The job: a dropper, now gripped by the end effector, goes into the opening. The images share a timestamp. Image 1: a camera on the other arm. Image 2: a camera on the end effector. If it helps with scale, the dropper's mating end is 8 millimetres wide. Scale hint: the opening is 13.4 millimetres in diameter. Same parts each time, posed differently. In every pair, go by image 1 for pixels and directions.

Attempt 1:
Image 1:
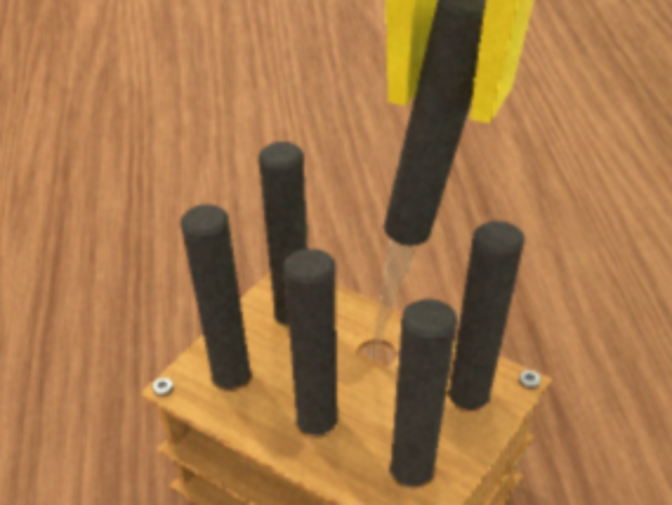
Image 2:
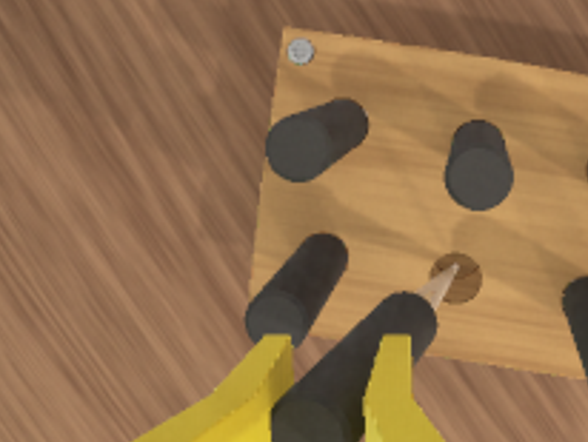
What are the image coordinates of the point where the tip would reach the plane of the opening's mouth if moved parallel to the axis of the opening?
(372, 360)

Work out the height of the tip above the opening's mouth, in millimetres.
1 mm

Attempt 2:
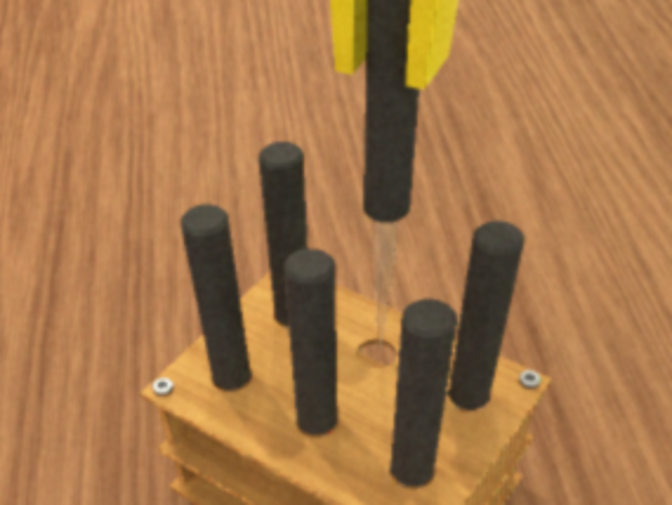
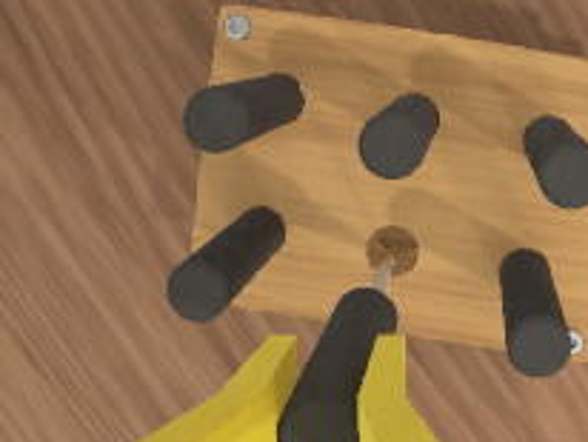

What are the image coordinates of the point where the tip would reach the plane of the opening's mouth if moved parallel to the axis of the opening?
(379, 351)

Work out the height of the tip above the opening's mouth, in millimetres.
2 mm

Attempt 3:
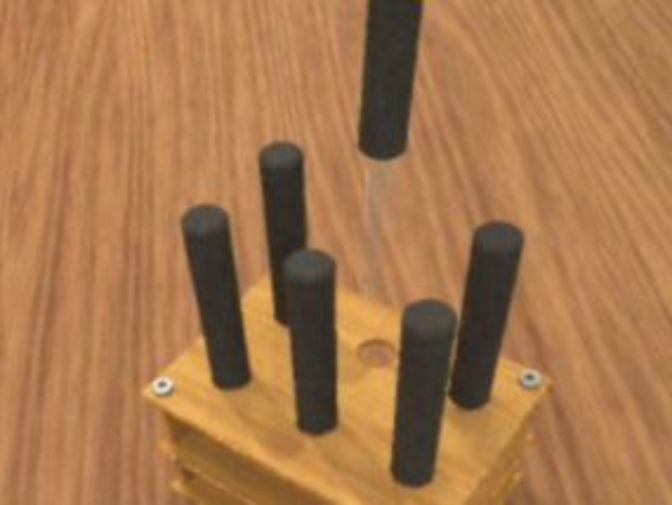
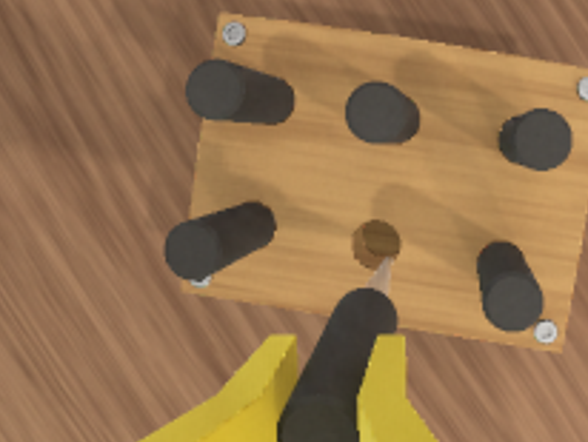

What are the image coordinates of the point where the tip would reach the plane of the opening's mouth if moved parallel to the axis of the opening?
(365, 345)

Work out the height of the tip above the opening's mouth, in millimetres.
16 mm

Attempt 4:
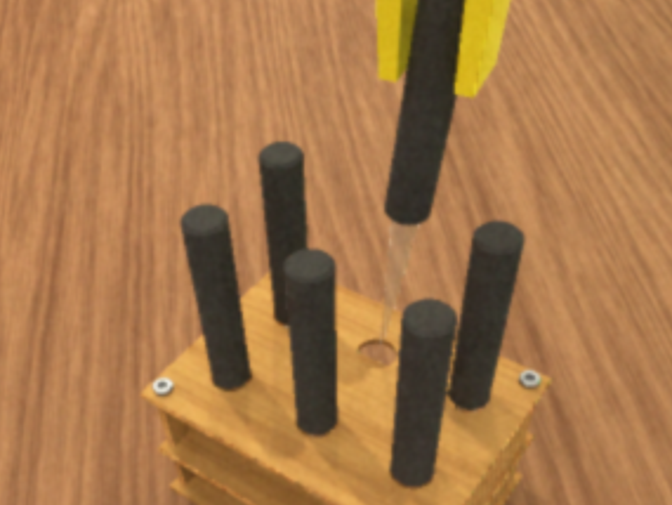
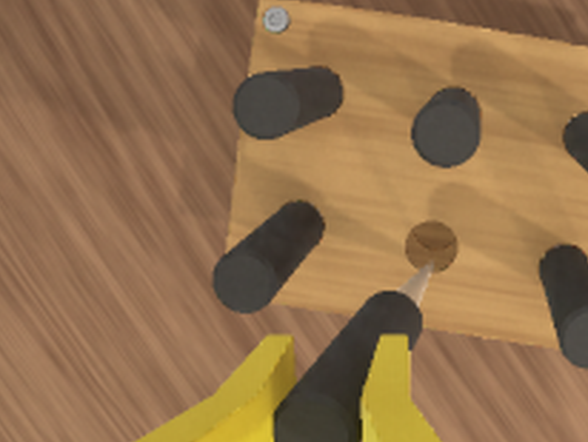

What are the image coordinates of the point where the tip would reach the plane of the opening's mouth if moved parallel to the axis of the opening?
(381, 345)

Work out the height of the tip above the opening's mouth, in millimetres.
1 mm

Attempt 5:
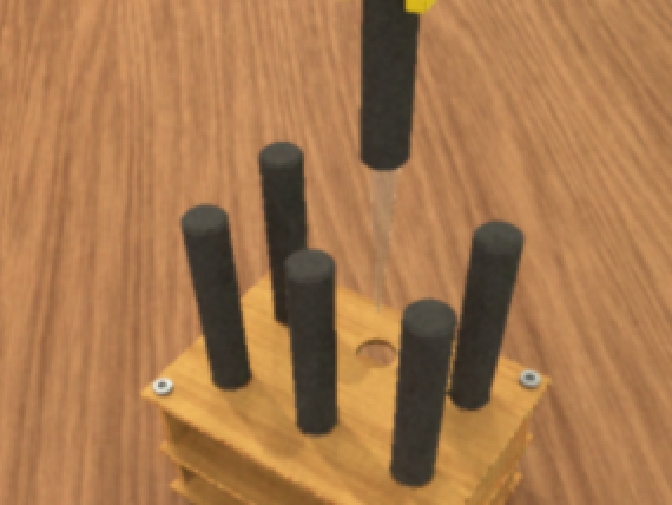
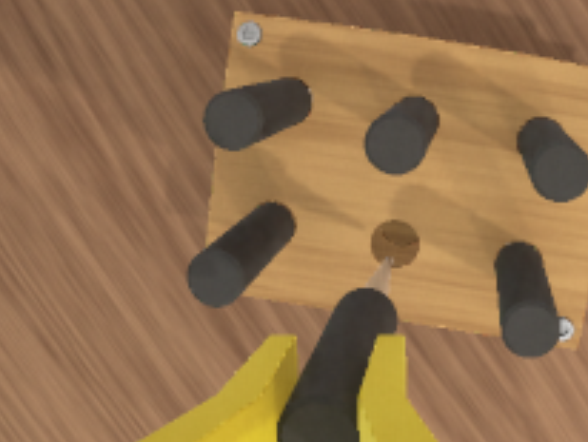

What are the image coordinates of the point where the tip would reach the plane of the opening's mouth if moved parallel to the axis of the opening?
(376, 353)

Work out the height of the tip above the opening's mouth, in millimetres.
18 mm
